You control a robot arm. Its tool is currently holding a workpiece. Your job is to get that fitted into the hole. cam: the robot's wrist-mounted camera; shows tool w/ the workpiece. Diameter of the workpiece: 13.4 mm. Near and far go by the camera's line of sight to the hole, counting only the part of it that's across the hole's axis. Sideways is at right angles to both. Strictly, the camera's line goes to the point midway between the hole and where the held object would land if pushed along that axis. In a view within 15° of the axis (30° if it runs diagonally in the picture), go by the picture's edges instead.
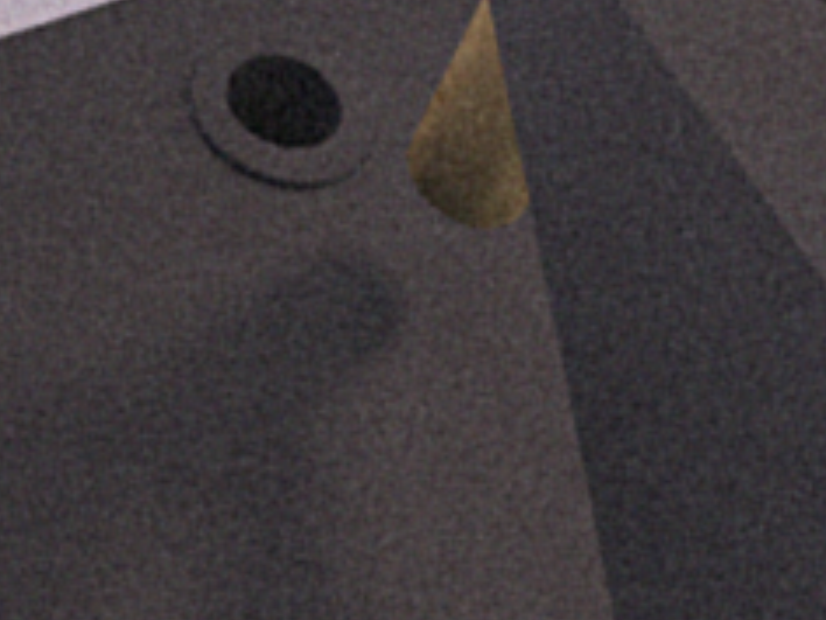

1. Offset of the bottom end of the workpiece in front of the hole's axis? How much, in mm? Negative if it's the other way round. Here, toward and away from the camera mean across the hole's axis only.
+13
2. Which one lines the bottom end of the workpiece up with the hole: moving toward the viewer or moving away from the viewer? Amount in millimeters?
13 mm away
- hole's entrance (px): (283, 99)
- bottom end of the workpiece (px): (465, 174)
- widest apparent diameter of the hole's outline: 121 px
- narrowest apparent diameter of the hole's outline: 88 px
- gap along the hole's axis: 17 mm
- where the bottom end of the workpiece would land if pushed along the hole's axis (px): (421, 257)
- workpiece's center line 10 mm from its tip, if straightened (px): (495, 119)
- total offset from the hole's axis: 27 mm
